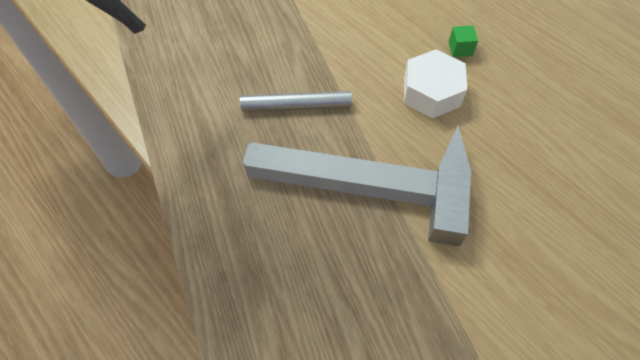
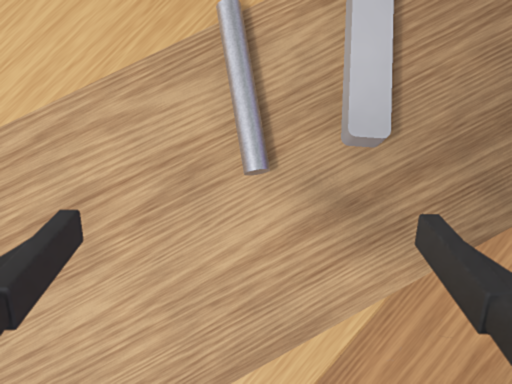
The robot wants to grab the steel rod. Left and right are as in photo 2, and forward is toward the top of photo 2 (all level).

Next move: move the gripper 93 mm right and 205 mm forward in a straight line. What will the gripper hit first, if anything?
Nothing
